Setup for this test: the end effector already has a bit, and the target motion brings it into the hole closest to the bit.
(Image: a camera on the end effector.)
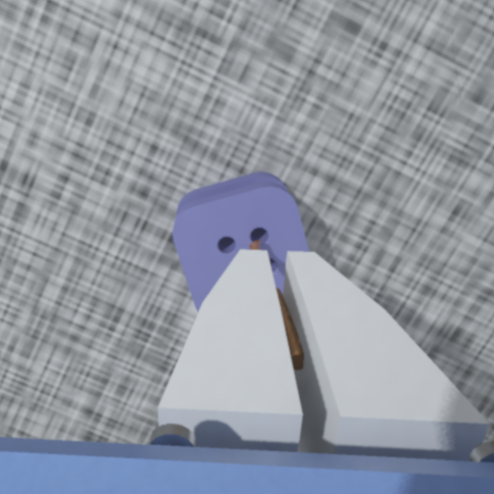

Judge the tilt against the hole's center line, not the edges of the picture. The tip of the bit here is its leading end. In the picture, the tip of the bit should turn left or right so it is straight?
right

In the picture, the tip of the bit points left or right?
left

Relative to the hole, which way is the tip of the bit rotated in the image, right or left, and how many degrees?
Left, 2 degrees

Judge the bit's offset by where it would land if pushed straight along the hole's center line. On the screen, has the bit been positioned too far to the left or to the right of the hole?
It has been positioned too far to the left.

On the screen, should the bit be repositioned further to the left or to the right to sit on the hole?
It should be repositioned further to the right.
